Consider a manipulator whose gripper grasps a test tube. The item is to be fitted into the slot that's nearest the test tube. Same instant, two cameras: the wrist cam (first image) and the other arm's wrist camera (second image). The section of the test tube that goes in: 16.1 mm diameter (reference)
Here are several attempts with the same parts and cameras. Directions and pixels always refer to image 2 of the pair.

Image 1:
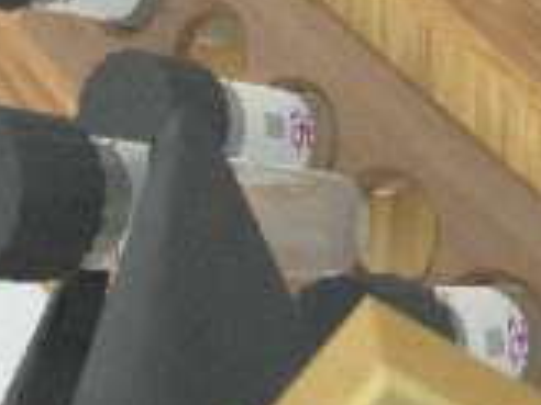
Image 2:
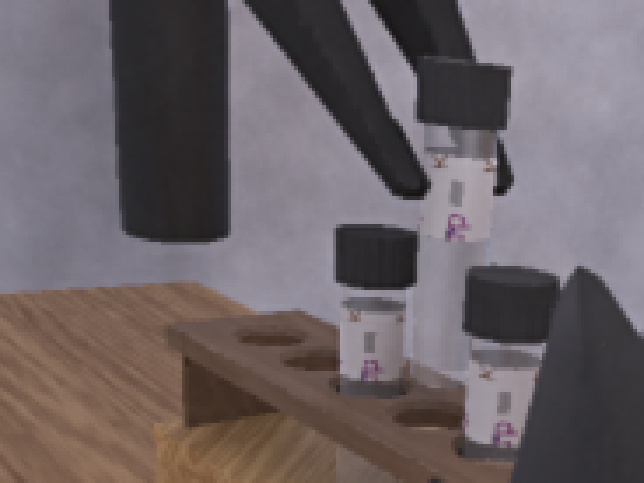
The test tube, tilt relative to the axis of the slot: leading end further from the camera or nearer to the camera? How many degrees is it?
Further, 2 deg
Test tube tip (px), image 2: [444, 380]
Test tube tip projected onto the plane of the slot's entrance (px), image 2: [442, 417]

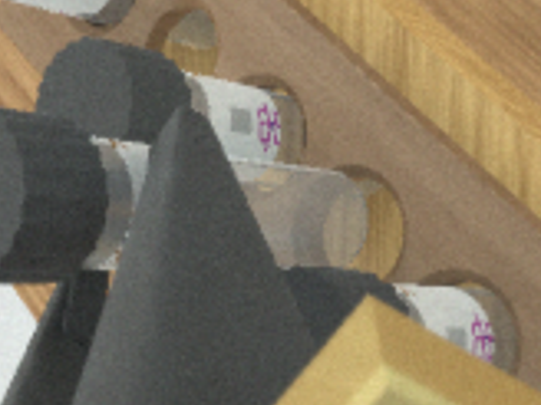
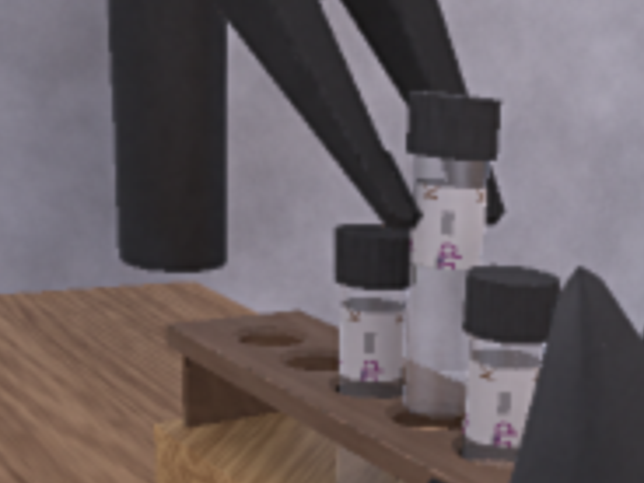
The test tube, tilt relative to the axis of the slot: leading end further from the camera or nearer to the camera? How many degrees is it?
Nearer, 1 deg
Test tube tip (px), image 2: [437, 408]
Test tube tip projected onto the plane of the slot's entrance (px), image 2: [437, 417]

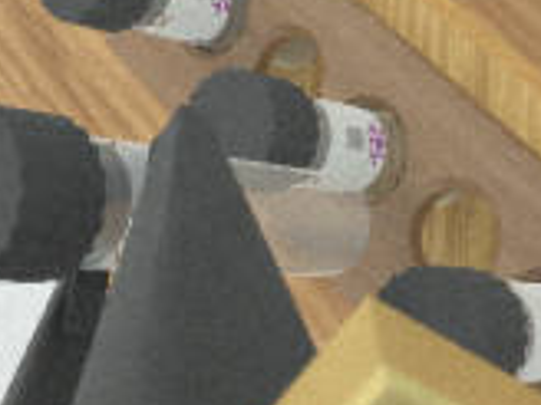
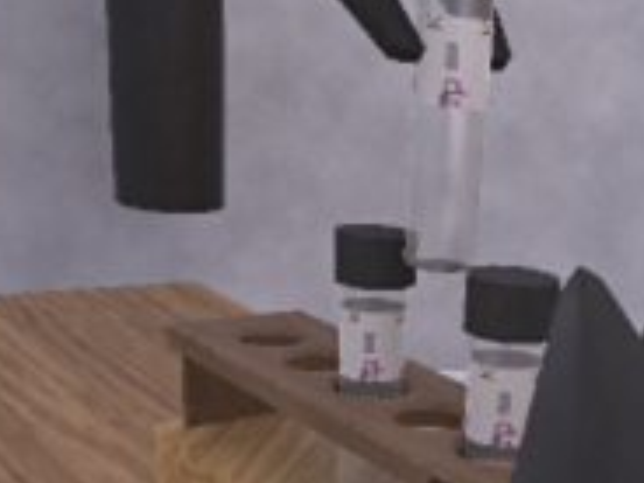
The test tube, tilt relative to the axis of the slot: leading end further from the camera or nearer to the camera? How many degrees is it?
0 deg
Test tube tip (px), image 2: [439, 265]
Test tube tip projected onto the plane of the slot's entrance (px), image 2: [430, 414]

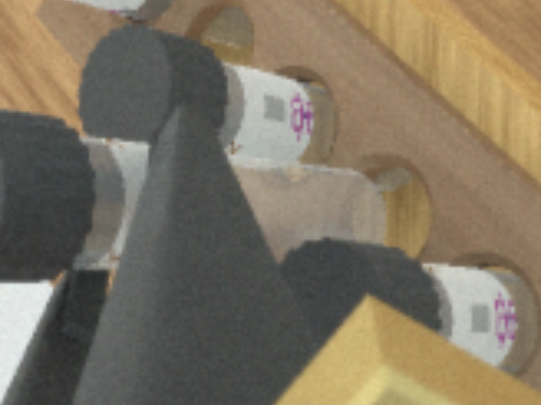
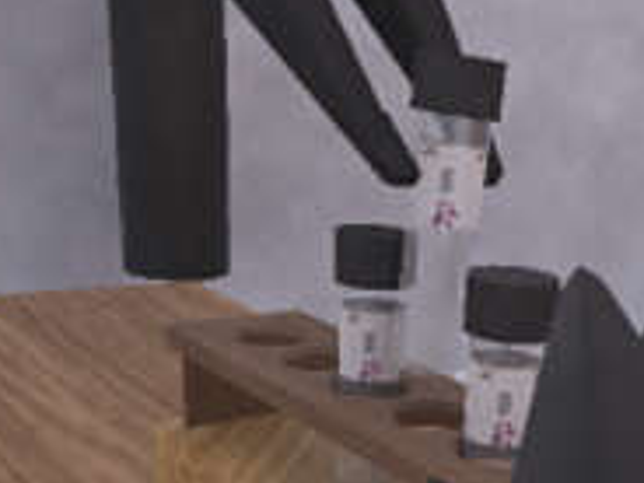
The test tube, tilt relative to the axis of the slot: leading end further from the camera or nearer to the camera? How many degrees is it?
Nearer, 1 deg
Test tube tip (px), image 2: [425, 368]
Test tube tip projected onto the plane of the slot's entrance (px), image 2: [423, 411]

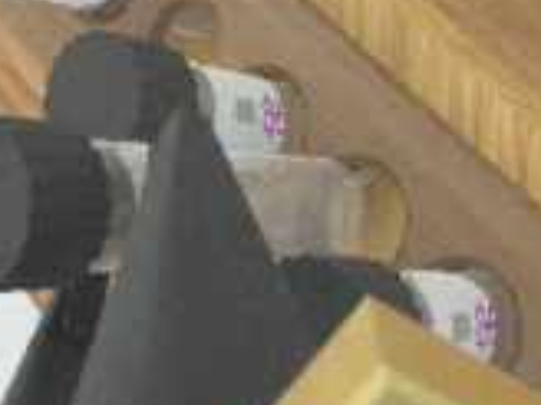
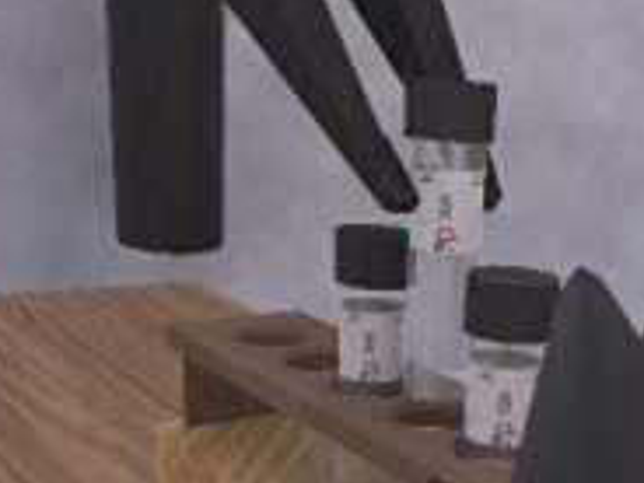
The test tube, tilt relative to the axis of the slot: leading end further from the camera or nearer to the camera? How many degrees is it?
Nearer, 3 deg
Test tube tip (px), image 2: [437, 395]
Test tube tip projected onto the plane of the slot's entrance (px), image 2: [436, 417]
